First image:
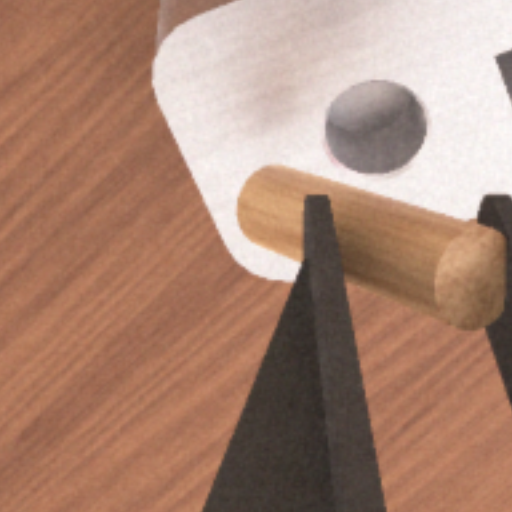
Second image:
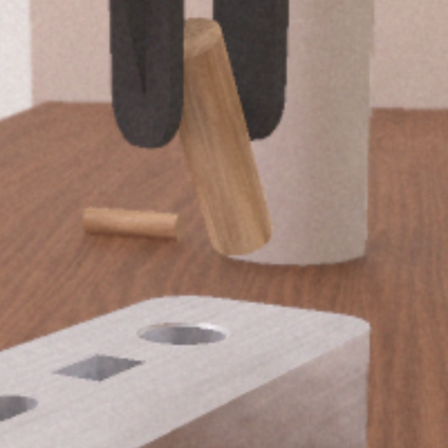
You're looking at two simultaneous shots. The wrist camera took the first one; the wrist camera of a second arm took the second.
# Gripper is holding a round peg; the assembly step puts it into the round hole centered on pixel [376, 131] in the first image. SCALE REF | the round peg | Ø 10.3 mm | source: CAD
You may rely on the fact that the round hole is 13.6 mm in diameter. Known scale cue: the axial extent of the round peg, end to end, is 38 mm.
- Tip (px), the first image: (272,205)
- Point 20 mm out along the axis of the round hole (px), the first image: (396,205)
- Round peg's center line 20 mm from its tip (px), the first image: (368,240)
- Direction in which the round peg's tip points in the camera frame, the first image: [-0.51, -0.05, 0.86]
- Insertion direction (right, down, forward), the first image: [-0.03, -0.34, 0.94]
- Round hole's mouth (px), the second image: (183,333)
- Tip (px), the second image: (241,234)
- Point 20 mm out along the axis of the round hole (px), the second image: (184,206)
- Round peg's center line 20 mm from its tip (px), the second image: (214,136)
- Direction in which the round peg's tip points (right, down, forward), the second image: [0.22, 0.68, 0.69]
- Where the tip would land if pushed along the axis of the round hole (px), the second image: (240,316)
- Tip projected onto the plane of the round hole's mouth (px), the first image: (267,155)
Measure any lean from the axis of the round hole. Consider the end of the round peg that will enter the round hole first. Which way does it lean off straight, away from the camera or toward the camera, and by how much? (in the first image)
Away from the camera, 10°
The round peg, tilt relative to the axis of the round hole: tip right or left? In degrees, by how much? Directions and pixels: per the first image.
32° left
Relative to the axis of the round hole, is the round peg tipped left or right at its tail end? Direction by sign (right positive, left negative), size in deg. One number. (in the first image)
32
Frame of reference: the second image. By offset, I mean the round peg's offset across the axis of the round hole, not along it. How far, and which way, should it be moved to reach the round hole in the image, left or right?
9 mm left
